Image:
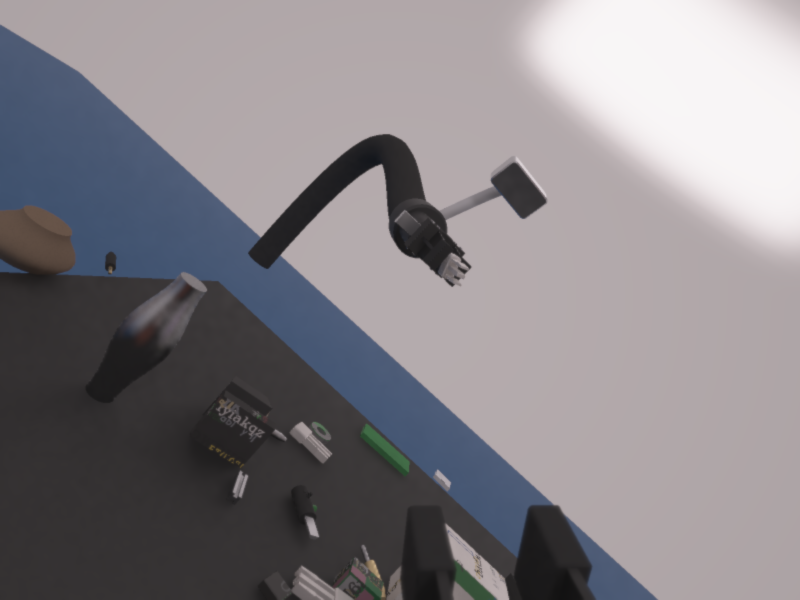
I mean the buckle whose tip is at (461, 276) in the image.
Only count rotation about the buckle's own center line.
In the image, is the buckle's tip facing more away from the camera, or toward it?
toward
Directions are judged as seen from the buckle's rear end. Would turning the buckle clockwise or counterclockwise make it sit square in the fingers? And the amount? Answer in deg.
counterclockwise, 19 degrees
